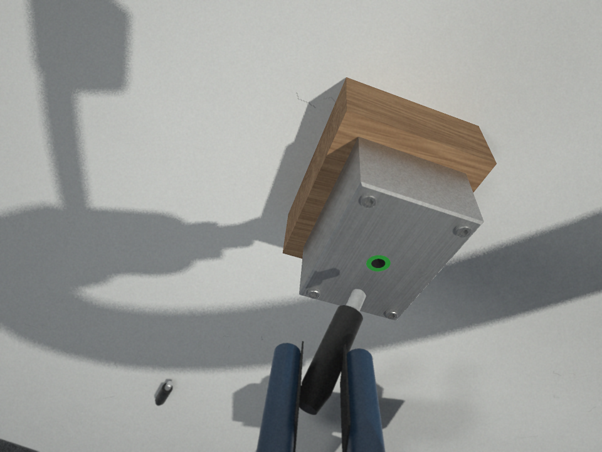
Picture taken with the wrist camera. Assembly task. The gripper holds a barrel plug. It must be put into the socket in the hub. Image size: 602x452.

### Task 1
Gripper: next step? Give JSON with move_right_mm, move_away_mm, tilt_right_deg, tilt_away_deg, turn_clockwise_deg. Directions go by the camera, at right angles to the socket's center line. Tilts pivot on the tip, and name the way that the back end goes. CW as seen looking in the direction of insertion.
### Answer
{"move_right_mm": 8.0, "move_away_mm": 1.6, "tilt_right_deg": 21, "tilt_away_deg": 1, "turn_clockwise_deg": 0}
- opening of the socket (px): [378, 263]
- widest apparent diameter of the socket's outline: 14 px
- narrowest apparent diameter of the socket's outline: 9 px
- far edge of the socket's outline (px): [378, 268]
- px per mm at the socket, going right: 2.5
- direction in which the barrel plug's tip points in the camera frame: [0.43, -0.64, 0.64]
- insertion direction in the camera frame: [0.07, -0.68, 0.73]
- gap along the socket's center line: 16 mm
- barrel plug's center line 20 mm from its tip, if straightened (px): [361, 337]
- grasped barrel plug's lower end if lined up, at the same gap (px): [380, 294]
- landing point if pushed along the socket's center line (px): [358, 261]
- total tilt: 21 degrees
